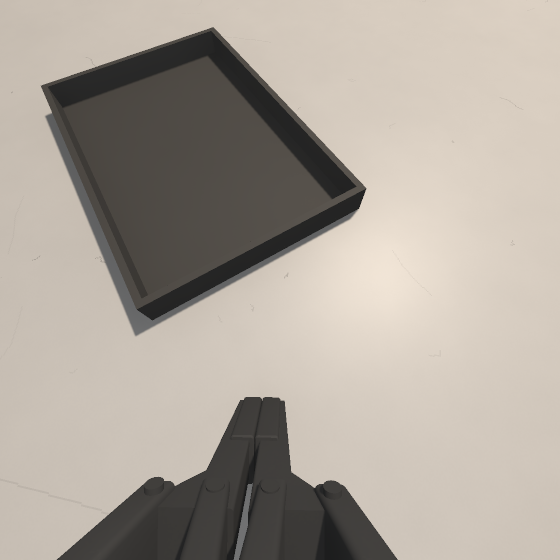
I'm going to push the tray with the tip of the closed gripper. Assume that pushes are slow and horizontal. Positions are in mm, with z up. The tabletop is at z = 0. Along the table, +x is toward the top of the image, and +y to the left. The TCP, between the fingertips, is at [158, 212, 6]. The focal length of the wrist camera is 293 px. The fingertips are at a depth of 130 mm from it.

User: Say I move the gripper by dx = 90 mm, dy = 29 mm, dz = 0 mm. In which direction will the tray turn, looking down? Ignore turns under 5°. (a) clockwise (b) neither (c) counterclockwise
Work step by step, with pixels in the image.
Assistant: The push goes from [262, 415] to [215, 241].
In the image, it goes mostly up.
The center of mass is at [191, 148].
The push's line passes through the center of mass.
Pushing up, through the center of mass, slides it with almost no turn.
Answer: b
